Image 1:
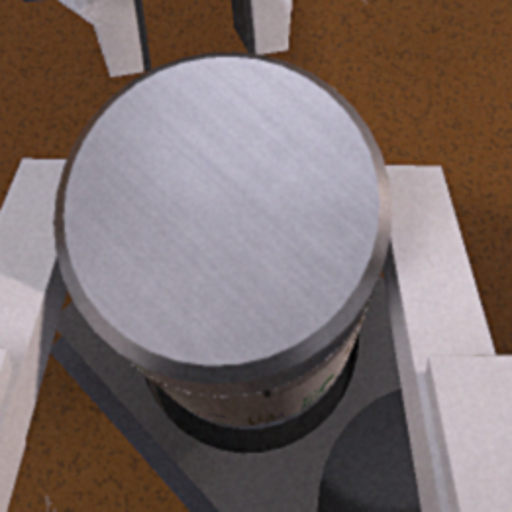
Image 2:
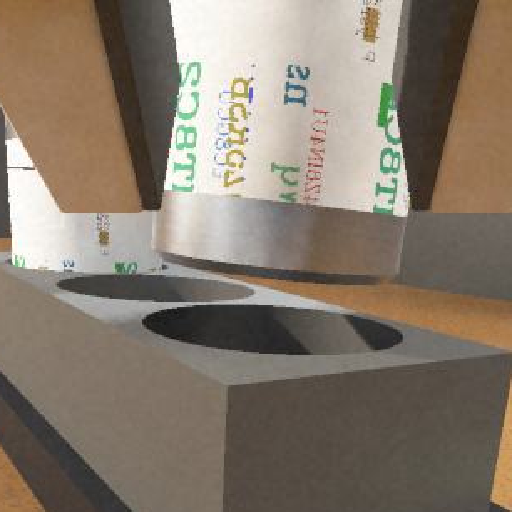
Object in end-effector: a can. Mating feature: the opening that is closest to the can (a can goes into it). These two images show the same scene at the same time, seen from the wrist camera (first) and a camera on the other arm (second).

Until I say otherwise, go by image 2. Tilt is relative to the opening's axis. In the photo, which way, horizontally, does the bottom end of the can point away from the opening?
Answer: Left
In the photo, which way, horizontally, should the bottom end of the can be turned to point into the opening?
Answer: Right
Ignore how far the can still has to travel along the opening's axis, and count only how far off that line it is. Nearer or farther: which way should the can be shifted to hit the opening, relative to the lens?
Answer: Farther
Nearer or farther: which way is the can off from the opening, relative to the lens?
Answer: Nearer
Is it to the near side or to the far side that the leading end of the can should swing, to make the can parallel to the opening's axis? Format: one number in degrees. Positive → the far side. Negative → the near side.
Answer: 1
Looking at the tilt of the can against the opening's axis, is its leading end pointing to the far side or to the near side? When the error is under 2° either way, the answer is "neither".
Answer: neither
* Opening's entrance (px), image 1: [248, 329]
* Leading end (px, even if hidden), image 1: [249, 312]
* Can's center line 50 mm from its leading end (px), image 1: [235, 256]
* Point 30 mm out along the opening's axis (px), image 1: [247, 300]
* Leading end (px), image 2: [275, 268]
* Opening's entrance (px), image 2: [273, 325]
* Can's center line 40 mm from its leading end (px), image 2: [297, 49]
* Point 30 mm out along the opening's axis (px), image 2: [283, 173]
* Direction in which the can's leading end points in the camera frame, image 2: [-0.11, 0.96, 0.27]
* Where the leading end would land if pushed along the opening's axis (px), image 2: [271, 326]
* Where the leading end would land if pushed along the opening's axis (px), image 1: [249, 323]
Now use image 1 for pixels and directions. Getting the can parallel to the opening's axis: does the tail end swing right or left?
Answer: Right
